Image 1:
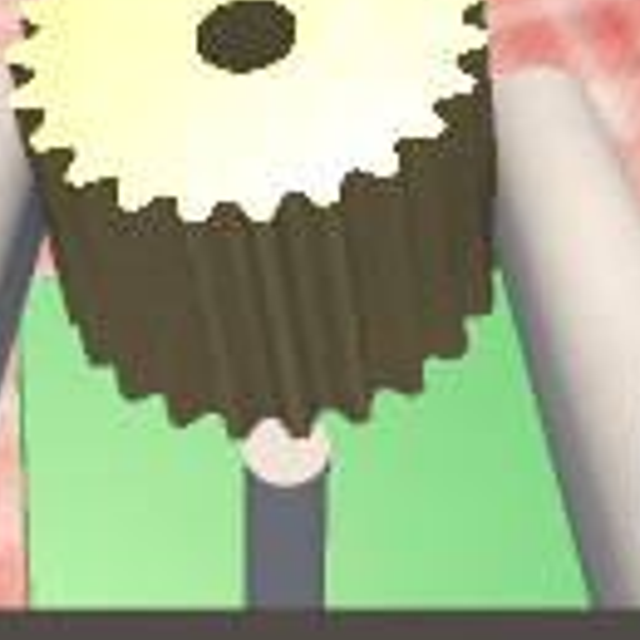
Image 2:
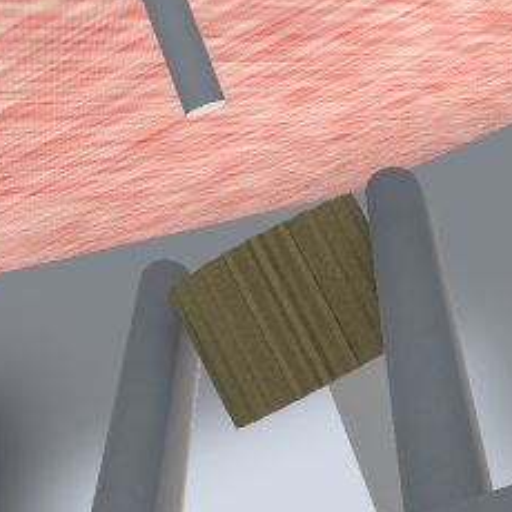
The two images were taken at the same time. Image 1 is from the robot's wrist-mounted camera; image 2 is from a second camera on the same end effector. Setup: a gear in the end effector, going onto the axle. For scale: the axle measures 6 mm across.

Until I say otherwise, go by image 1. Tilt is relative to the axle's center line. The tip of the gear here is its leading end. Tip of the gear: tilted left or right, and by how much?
Right by 7°

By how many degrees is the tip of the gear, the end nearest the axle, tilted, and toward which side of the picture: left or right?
7° to the right

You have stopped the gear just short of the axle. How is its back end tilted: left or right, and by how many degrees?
Left, 7°

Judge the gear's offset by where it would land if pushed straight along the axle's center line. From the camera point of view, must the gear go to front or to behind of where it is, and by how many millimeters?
To front, 0.8 mm

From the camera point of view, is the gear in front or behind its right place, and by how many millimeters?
Behind, 0.8 mm
